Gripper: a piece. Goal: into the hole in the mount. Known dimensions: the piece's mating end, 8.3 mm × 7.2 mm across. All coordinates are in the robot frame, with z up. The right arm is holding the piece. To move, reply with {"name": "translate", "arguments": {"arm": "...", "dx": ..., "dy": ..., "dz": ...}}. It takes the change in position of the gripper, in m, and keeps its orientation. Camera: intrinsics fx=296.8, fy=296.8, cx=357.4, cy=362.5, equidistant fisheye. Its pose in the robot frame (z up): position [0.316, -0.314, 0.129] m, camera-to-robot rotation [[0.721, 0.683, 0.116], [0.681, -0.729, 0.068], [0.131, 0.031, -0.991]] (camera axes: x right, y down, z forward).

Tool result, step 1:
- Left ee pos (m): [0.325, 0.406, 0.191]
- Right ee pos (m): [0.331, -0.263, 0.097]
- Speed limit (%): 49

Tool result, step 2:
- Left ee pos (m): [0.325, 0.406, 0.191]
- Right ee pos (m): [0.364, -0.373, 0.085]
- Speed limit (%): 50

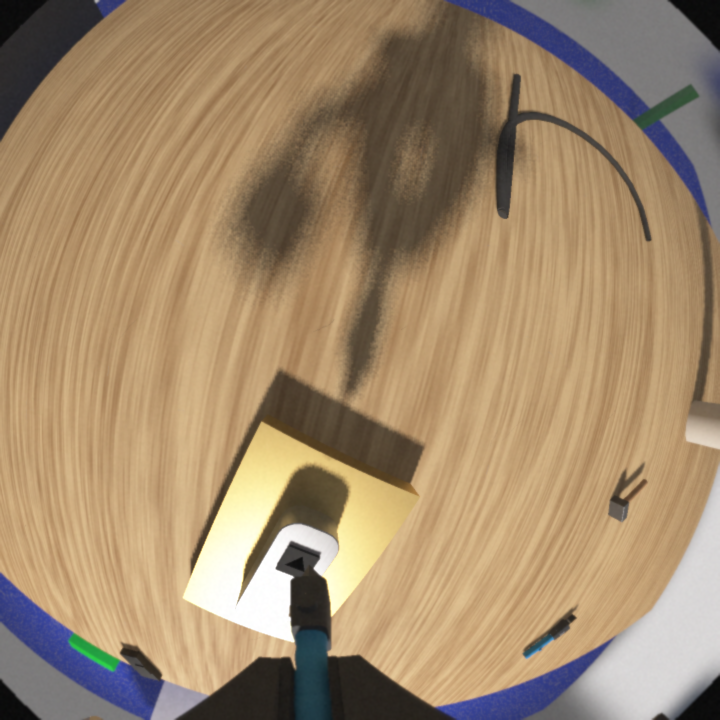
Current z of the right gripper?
0.085
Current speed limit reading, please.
50%
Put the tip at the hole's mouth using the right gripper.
{"name": "translate", "arguments": {"arm": "right", "dx": 0.000, "dy": -0.009, "dz": -0.013}}
